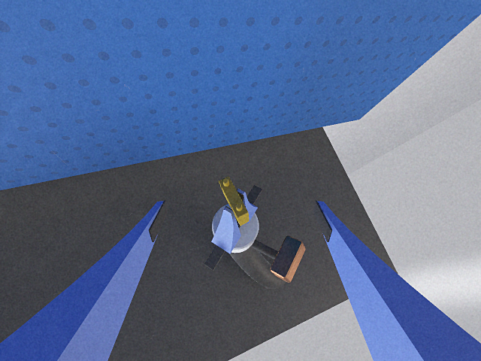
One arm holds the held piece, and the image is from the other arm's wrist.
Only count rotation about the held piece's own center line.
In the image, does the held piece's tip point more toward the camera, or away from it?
toward
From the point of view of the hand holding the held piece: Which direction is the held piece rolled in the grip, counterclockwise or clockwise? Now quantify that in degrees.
counterclockwise, 32°
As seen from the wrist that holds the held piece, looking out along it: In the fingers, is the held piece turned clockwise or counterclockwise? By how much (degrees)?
counterclockwise, 32°
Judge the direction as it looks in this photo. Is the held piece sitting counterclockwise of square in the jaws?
no
